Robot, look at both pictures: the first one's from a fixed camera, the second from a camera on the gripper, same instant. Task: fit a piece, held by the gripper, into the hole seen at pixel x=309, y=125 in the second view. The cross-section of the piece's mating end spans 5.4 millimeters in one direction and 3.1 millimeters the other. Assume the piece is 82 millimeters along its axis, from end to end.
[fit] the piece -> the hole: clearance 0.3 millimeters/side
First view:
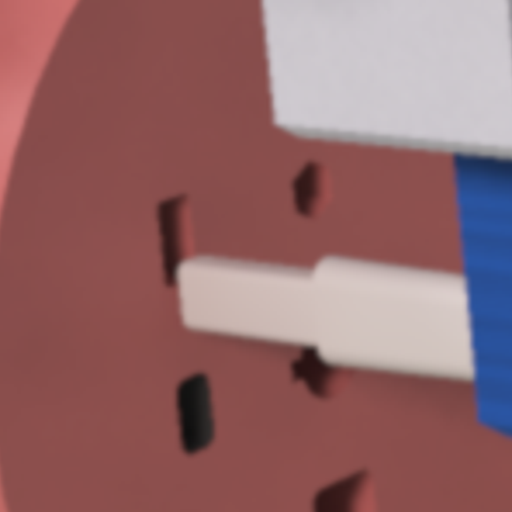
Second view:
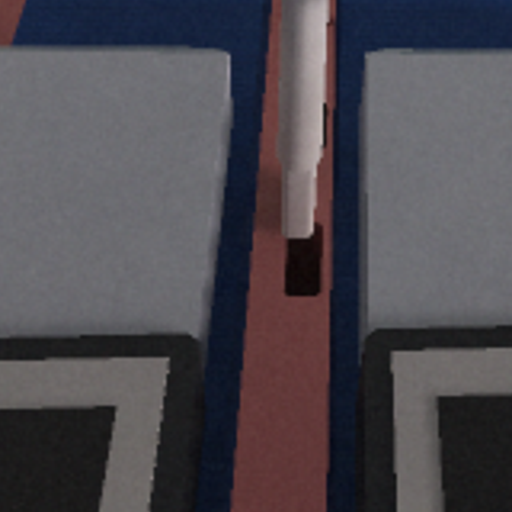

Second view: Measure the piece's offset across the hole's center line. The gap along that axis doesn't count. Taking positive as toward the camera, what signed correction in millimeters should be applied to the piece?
-9 mm
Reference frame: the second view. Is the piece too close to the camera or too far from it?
Too close
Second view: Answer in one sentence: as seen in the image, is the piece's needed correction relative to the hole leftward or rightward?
Its needed correction is rightward.
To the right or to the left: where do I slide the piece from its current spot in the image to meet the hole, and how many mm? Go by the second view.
To the right, 1 mm
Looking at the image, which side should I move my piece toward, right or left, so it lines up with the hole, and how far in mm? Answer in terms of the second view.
Right, 1 mm
